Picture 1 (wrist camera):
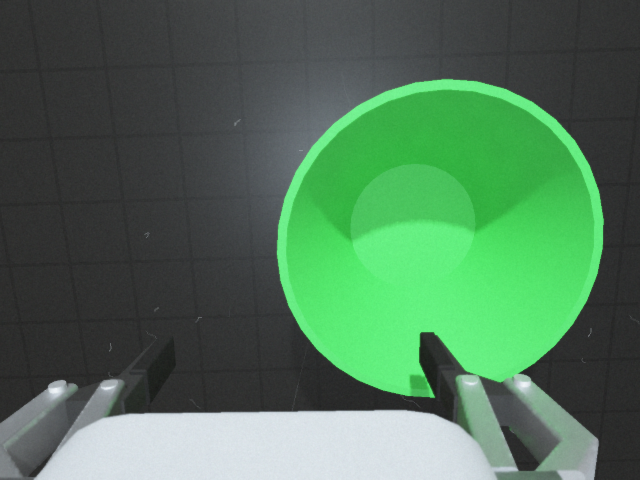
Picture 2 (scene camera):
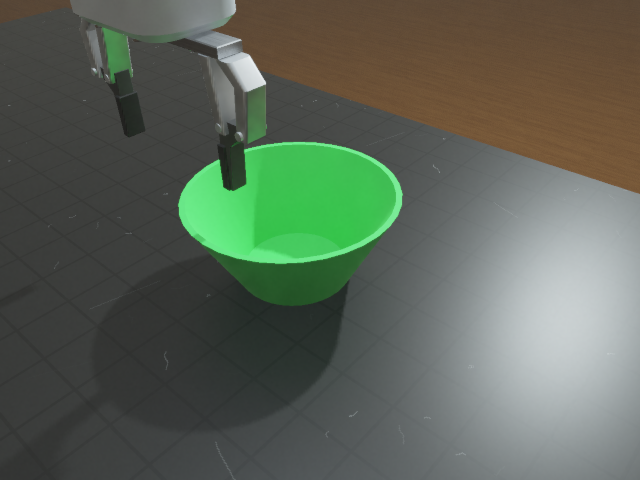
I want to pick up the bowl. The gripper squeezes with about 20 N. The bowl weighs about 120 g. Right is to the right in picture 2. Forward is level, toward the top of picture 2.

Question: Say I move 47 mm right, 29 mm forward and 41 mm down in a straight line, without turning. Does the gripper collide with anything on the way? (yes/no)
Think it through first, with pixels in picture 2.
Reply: Path of the gripper's tip: (181, 157) to (269, 188)
Height above the table: 74 mm to 33 mm
Nothing is in the way.
Answer: no
